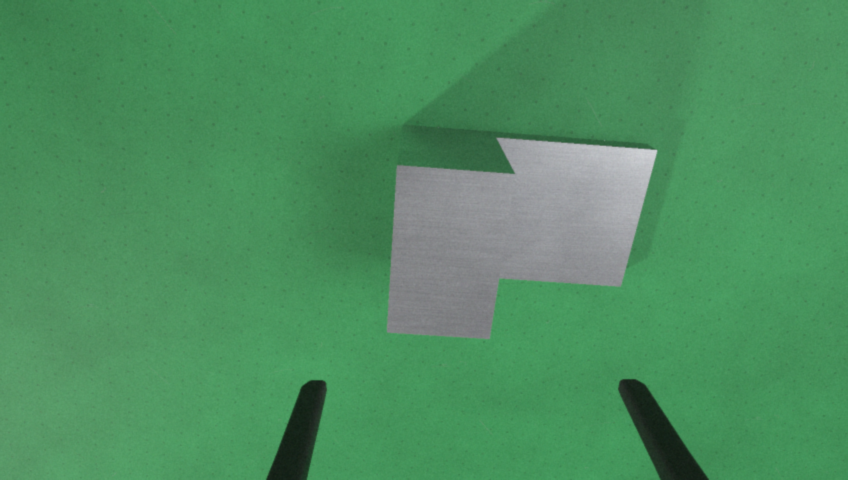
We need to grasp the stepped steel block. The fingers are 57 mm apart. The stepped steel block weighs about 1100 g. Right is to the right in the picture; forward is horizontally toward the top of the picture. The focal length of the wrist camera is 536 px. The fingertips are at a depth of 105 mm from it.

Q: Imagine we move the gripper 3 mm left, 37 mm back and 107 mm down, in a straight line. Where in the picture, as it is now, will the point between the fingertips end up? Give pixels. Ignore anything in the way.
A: (437, 282)

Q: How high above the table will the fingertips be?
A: 16 mm

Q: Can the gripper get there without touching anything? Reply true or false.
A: true
